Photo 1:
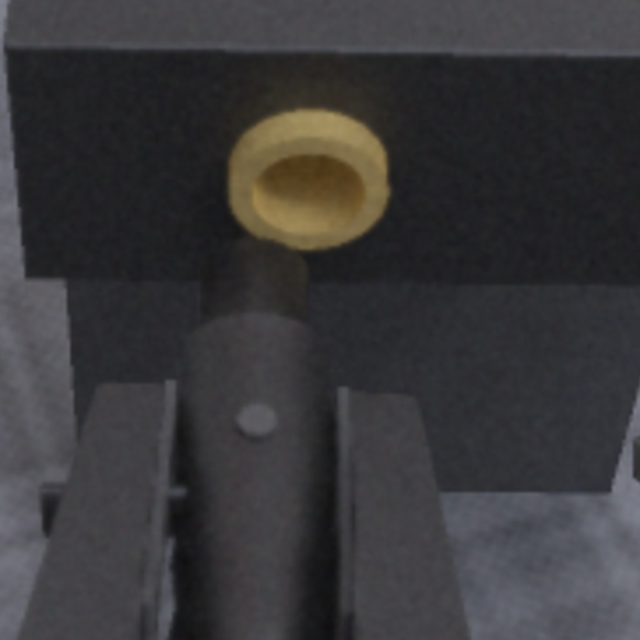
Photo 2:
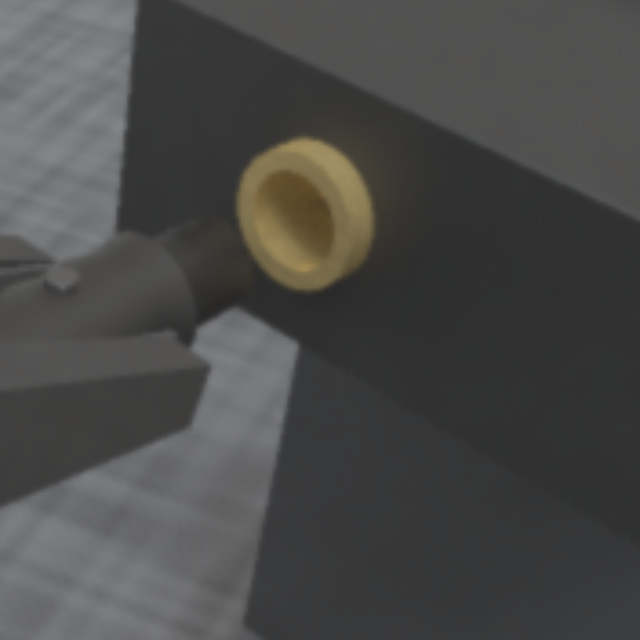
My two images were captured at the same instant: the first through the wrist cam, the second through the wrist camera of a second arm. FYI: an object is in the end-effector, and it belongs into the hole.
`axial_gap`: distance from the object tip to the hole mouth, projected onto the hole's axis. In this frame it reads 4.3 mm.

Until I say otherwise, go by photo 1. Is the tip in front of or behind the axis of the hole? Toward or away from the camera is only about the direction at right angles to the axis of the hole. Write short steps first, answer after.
Photo 1: tip at [254, 271], hole at [308, 194]
Photo 2: tip at [218, 261], hole at [292, 221]
Let g be the gap along the axis, d the offset away from photo 1's camera, and s the offset to the right in photo 1
s ≈ -4.7 mm
In photo 1 it looks 6.1 mm out along the axis: 0.71 g + 0.71 d + 0.02 s = 6.1
In photo 2 it looks 0.3 mm across the axis (down is positive): 0.75 d + 0.66 s = 0.3
Solving: g = 4.2 mm, d = 4.5 mm
Answer: Behind
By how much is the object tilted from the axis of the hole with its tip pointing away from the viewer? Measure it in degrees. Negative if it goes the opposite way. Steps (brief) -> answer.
If it were straight, the object would be seen about 47° from end-on
It's seen about 49° from end-on
Its tail end leans 49 - 47 = 2° away from the viewer, so its tip points toward the viewer
Answer: -2
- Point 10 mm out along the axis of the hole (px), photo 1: [312, 284]
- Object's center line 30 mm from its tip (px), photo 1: [254, 587]
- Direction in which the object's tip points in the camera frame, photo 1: [-0.01, -0.75, 0.67]
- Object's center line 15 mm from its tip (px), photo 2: [101, 322]
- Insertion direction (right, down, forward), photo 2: [0.70, -0.44, 0.57]
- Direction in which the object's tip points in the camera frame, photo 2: [0.70, -0.46, 0.54]
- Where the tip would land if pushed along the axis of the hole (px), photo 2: [248, 246]
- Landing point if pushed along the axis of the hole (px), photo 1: [254, 233]
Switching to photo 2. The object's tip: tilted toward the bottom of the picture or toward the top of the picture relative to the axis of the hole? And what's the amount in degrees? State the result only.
Up, 1 deg
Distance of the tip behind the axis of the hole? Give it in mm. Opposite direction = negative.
+6.5
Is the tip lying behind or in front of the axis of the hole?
Behind
